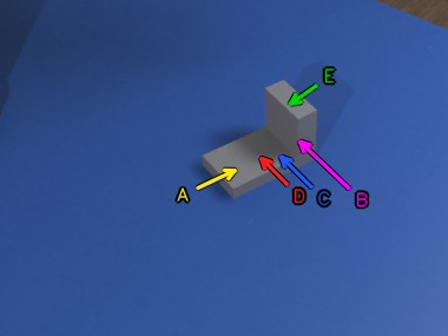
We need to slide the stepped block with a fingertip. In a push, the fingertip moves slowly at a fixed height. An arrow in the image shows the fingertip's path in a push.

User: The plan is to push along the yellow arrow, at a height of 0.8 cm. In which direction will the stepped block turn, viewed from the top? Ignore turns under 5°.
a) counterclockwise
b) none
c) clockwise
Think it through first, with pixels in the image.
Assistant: The push goes from (197, 187) to (234, 170).
In the image, it goes mostly right.
The center of mass is at (273, 139). Projected to the push's height, it's at (273, 148).
The push's line passes through the center of mass.
Pushing right, through the center of mass, slides it with almost no turn.
Answer: b
